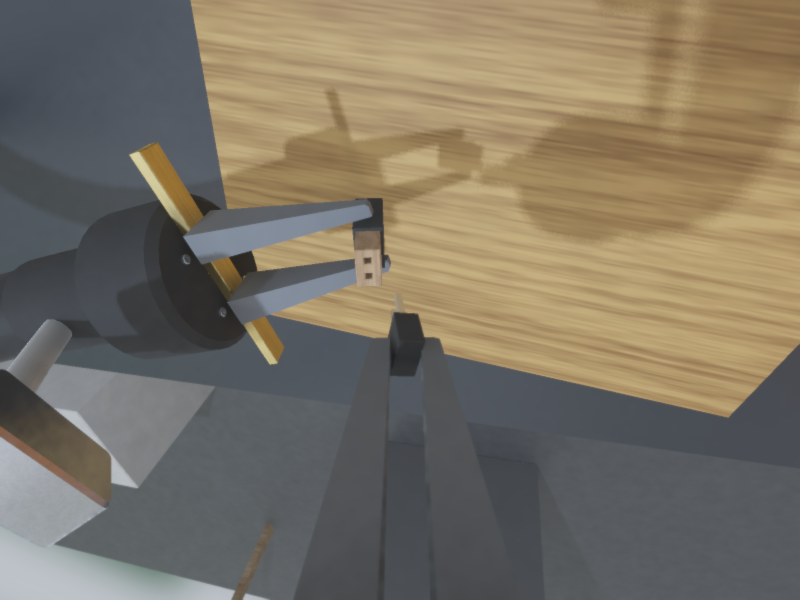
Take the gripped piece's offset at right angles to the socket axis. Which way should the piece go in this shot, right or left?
It should go left.
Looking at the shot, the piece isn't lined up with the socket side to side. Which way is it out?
Right
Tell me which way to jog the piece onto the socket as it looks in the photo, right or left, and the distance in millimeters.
Left, 11.3 millimeters
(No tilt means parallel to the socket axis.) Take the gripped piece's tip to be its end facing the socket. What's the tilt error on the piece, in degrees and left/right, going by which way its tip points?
5° left
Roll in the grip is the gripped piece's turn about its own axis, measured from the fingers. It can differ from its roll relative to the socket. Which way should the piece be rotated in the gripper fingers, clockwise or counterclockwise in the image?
Counterclockwise
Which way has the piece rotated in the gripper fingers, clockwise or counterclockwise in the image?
Clockwise
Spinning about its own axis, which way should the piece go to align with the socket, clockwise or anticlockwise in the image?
It should go anticlockwise.
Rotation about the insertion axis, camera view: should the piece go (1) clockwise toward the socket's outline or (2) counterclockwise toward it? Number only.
2
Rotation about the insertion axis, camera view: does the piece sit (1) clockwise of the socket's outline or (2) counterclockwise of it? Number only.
1
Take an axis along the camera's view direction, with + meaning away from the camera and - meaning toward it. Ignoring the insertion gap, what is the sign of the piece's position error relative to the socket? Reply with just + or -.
+
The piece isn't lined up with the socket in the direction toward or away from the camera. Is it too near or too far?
Too far
